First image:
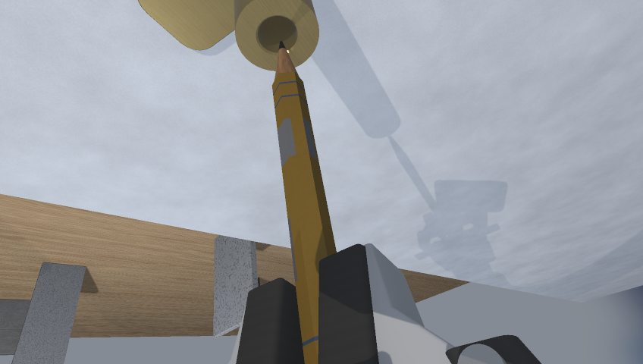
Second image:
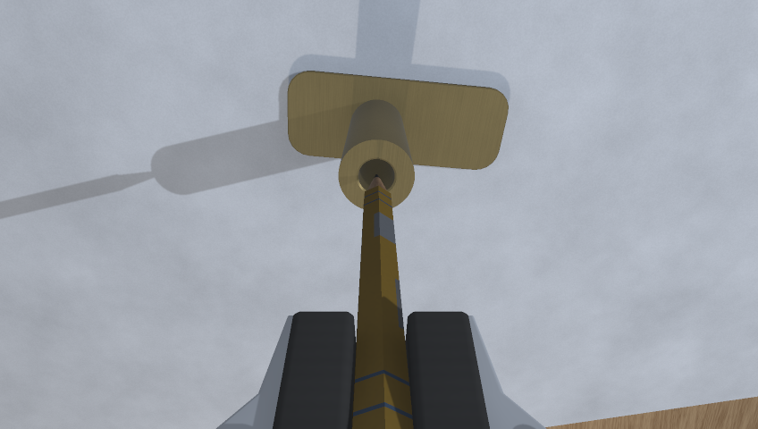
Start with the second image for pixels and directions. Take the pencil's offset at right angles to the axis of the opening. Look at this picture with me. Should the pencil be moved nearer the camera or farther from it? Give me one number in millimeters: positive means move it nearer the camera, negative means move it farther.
-1.3 mm
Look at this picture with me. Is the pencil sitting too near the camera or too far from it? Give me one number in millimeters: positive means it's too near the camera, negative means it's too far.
+1.3 mm
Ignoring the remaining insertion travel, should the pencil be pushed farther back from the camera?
Yes.
